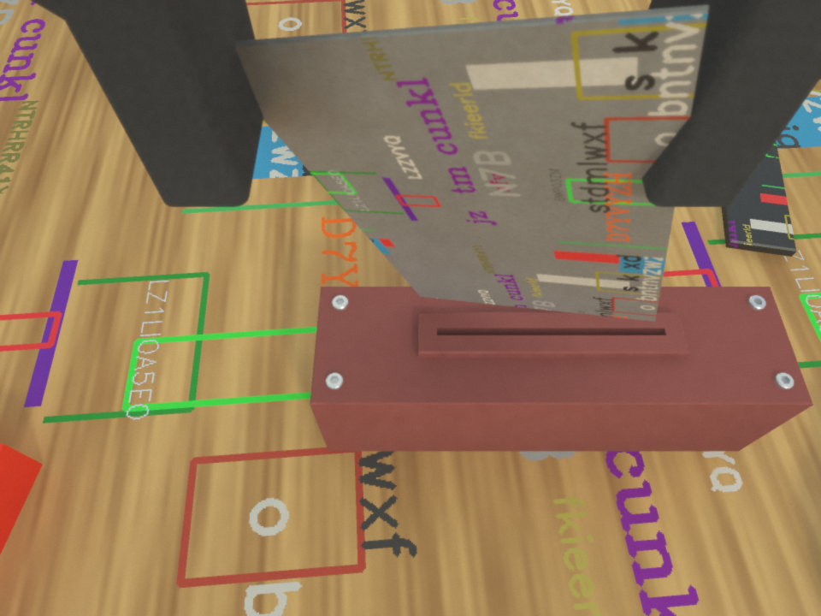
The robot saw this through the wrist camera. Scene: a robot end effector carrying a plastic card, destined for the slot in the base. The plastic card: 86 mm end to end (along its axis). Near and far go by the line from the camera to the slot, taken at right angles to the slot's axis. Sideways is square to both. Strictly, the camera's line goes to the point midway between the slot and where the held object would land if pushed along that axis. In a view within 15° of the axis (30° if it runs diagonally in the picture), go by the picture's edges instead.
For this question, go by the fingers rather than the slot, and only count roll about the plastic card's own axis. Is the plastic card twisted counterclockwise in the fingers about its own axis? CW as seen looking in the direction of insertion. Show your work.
Across its leading end, its midline runs from (426, 295) to (648, 319)
Square in the fingers, that would run from (424, 318) to (647, 293)
So it's rolled about 13° clockwise
Answer: no
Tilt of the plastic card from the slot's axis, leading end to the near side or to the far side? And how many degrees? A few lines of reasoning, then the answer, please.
Leading end at (529, 306)
50 mm back along its center line: (485, 201)
If it were straight, that would be at (584, 145)
The difference has a component of 68.8 px to the near side
At about 4.77 px/mm, that's 68.8 / 4.77 = 14.4 mm
Its tail end leans asin(14.4 / 50) = 17° that way, so its leading end points to the far side
Answer: far side, 17°
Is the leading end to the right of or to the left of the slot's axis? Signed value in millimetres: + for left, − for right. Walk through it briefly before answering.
Leading end at (529, 306), slot at (551, 331)
Gap along the axis ≈ 8.0 mm
Pushed straight in, it lands at (523, 323)
Its miss has a component of 28.5 px left
Scale that way ≈ 4.22 px/mm
Offset = 28.5 / 4.22 = 6.8 mm
Answer: +6.8
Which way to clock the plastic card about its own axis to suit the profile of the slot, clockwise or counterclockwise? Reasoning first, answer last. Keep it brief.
Across its leading end, its midline runs from (426, 295) to (648, 319)
Matched to the slot, that would run from (424, 321) to (647, 290)
So it's rolled about 15° clockwise
Answer: counterclockwise
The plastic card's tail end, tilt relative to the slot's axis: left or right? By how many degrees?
left, 13°
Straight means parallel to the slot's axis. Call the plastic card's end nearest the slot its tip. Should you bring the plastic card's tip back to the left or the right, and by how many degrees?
The left, 13°
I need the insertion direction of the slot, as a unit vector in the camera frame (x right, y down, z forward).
[0.00, 0.51, 0.86]
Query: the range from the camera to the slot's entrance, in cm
14.6 cm
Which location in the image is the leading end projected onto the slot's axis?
(558, 315)
